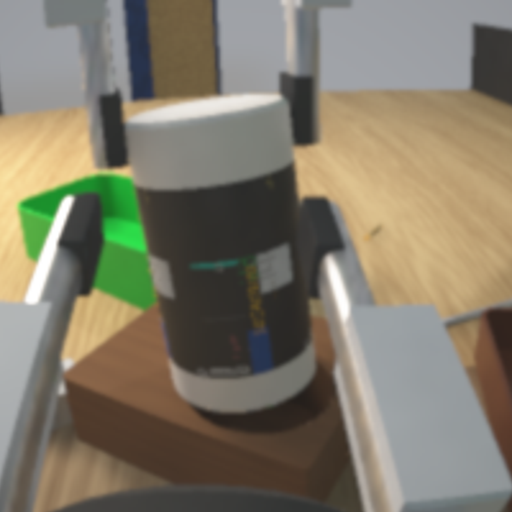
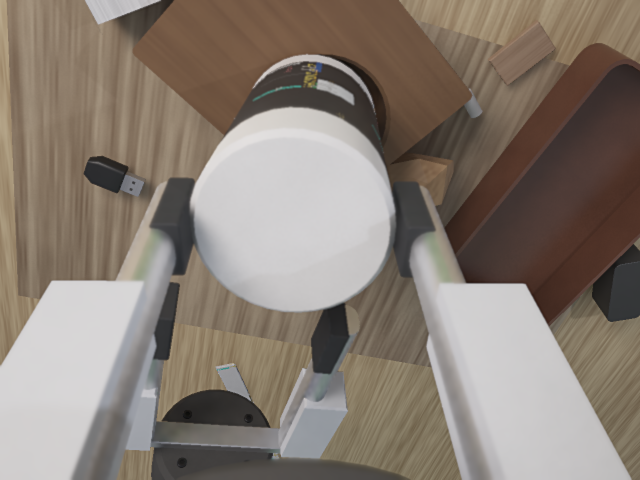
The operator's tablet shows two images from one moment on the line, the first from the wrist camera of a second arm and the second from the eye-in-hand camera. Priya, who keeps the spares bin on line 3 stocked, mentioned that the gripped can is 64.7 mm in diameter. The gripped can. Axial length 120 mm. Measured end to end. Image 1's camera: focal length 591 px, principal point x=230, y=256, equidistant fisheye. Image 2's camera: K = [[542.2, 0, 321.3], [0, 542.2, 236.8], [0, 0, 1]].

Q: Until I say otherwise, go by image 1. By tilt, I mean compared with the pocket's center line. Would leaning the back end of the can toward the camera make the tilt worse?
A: No
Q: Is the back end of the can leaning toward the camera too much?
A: No
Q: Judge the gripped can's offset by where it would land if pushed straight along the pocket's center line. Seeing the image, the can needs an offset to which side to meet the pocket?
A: The right
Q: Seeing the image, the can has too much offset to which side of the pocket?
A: The left
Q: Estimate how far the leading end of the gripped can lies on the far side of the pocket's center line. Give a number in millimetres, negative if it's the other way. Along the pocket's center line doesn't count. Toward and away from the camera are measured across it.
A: 2
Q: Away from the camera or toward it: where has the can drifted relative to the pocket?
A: Away from it
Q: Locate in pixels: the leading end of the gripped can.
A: x=245, y=372
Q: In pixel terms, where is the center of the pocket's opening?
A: x=260, y=382
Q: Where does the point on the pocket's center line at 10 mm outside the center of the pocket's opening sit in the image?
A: x=260, y=365
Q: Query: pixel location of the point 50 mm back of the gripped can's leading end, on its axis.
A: x=229, y=272
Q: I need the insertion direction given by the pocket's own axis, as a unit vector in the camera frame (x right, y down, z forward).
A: [0.05, 0.90, 0.42]
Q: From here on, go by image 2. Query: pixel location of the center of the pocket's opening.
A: x=322, y=123
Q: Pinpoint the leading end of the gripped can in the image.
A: x=310, y=120
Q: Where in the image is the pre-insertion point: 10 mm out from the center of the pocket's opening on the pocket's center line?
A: x=323, y=131
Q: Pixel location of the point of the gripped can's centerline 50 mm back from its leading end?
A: x=304, y=154
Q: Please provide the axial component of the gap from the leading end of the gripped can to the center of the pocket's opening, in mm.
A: 5 mm
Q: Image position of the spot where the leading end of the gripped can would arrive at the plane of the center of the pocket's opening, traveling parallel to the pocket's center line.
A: x=310, y=116
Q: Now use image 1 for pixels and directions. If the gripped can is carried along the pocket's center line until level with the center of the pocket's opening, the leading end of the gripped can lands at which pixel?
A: x=245, y=381
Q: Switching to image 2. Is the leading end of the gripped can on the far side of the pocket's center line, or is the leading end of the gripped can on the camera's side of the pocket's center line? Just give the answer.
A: Camera's side
